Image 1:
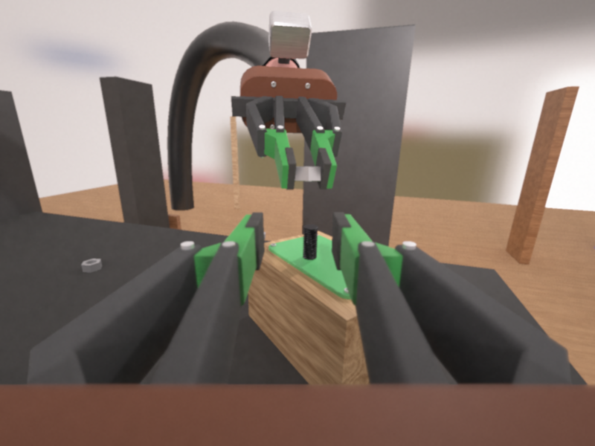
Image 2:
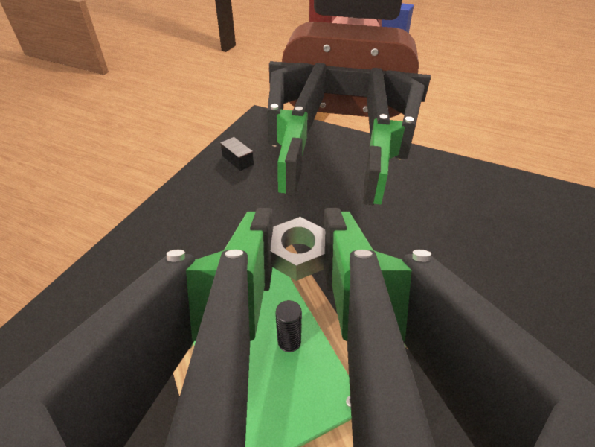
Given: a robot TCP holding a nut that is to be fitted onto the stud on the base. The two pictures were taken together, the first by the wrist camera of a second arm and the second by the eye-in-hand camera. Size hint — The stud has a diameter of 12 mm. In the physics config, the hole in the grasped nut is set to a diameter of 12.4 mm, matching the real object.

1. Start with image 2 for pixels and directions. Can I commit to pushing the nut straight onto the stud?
No. Swing the nut's back end 5 deg to the far side, pivoting on its lower end. Move the nut 4 mm left. Then slide it straight on.
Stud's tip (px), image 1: (310, 226)
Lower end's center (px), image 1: (306, 180)
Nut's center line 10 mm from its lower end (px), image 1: (306, 166)
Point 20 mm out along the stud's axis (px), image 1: (311, 202)
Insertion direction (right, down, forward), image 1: [-0.02, 0.95, 0.30]
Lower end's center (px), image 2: (298, 256)
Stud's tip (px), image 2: (288, 310)
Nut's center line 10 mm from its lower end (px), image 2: (298, 240)
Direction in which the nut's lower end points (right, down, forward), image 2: [0.00, 0.65, 0.76]
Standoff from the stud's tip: 37 mm
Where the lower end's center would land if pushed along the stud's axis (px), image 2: (298, 311)
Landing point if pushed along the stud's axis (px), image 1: (305, 226)
